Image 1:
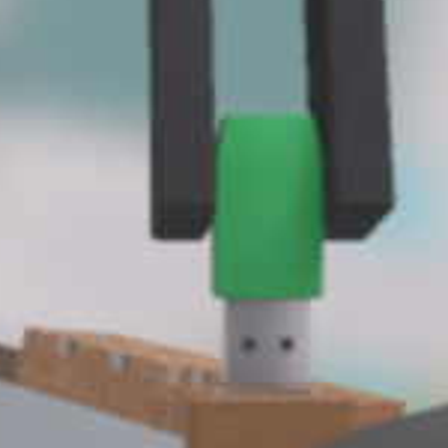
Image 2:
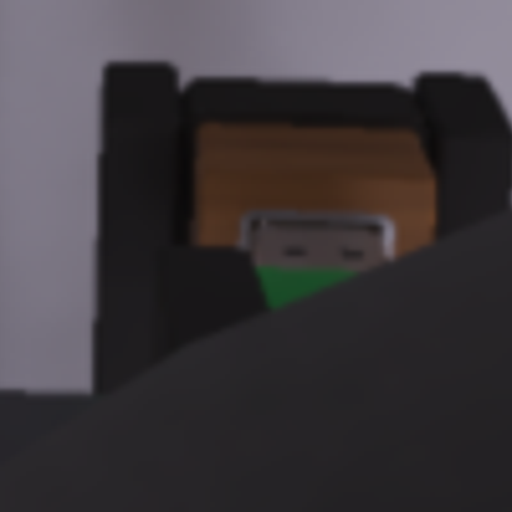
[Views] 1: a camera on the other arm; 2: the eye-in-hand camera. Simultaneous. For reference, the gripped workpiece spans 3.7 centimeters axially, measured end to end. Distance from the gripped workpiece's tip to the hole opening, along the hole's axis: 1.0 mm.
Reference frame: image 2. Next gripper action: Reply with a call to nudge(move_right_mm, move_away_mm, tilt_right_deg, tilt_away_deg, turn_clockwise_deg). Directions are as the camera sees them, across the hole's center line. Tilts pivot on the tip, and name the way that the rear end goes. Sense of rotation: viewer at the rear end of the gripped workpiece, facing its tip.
nudge(0.0, 0.0, 0, 0, 0)

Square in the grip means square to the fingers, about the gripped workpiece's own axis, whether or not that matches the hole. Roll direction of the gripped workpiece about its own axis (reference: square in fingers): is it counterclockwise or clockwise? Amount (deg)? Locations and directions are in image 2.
0°
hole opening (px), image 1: (266, 391)
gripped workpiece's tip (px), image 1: (266, 384)
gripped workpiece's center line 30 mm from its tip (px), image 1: (265, 168)
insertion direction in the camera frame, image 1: [0.00, 1.00, -0.02]
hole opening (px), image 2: (315, 246)
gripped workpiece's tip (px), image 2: (316, 251)
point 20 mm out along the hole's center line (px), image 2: (337, 338)
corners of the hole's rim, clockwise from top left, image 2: (250, 218), (384, 223), (381, 275), (247, 270)
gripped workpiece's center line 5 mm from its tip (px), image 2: (321, 272)
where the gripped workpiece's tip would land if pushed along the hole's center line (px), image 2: (315, 246)
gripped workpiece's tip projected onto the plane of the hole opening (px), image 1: (266, 391)
